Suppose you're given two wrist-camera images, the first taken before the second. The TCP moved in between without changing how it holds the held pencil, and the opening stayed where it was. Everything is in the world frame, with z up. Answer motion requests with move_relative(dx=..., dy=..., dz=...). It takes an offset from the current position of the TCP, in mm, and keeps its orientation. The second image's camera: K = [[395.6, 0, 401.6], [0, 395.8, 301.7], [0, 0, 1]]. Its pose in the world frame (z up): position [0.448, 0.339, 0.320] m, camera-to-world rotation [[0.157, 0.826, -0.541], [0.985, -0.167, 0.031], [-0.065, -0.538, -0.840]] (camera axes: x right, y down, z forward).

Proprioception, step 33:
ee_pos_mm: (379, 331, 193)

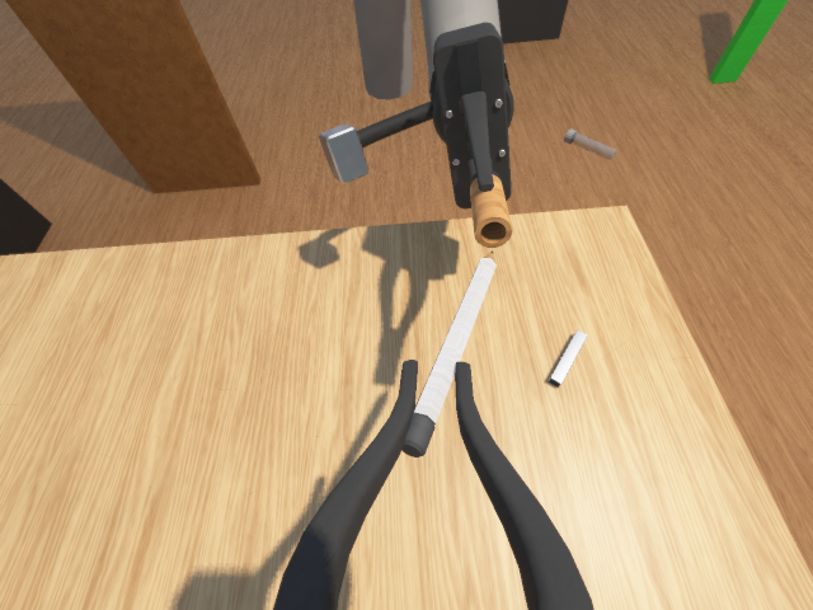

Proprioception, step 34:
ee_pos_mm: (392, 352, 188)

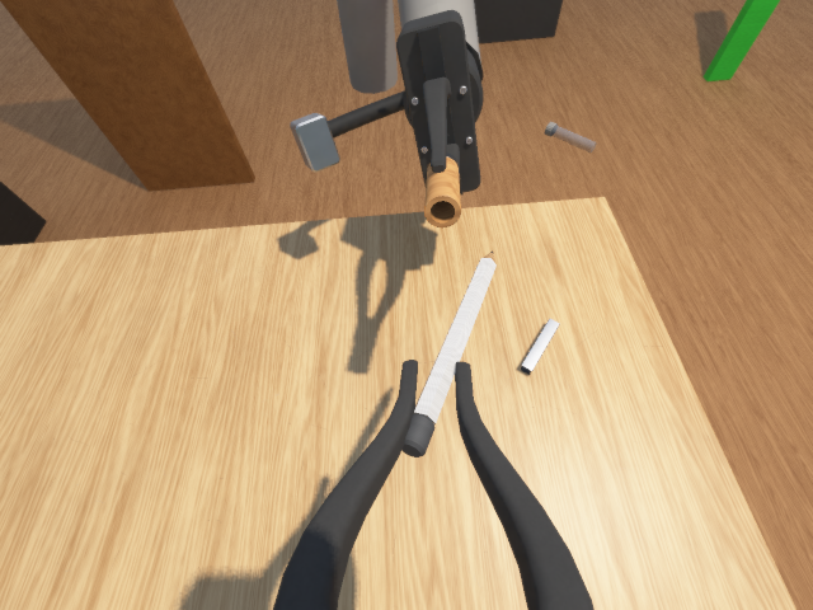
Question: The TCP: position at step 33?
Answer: (379, 331, 193)
